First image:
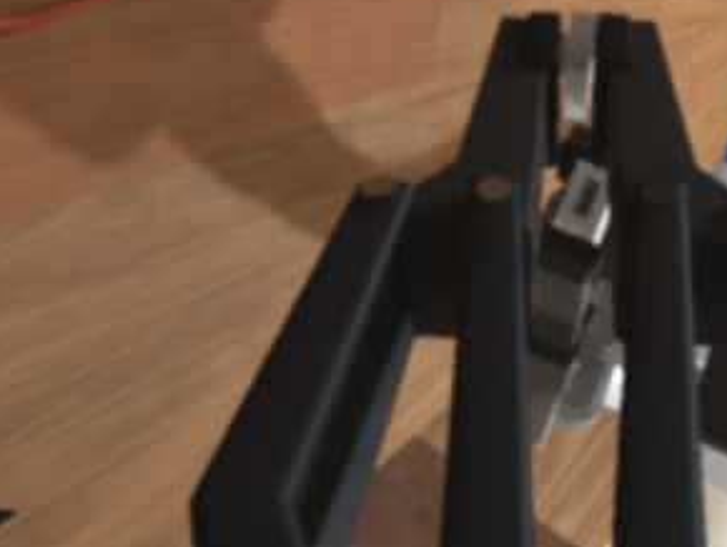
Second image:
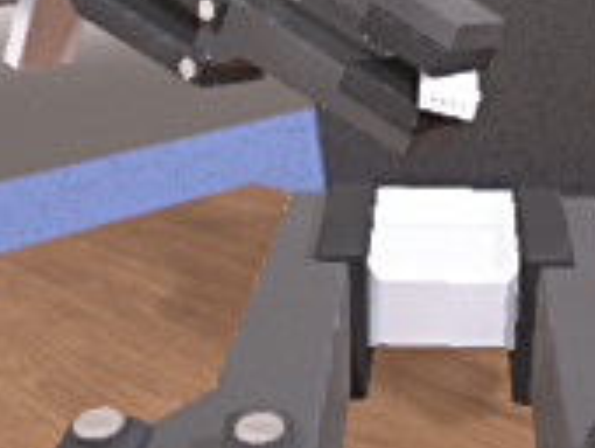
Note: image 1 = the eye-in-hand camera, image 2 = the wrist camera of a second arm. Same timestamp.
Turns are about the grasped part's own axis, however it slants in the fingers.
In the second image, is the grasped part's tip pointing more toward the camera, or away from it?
Toward

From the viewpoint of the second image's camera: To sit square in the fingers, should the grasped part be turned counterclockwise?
No
